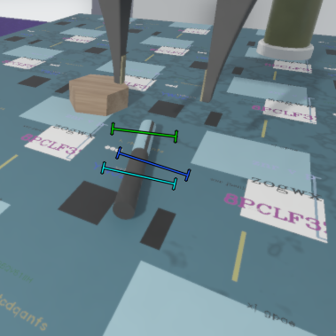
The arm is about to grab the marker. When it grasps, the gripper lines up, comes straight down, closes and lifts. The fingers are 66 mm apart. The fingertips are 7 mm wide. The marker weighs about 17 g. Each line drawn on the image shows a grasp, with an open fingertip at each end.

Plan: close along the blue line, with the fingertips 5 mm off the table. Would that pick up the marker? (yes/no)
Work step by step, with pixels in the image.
Open fingertips: (118, 152) and (187, 175)
Way in: clear.
The fingers overlap it by 11 mm from their tips.
Width at the pads: 16 mm
Once gripped, the pads press on it about 5° from head-on.
Weight: about 17 g
Center of mass: (138, 160), 8 mm horizontally from the middle of where it's gripped
The pads can hold that.
Answer: yes
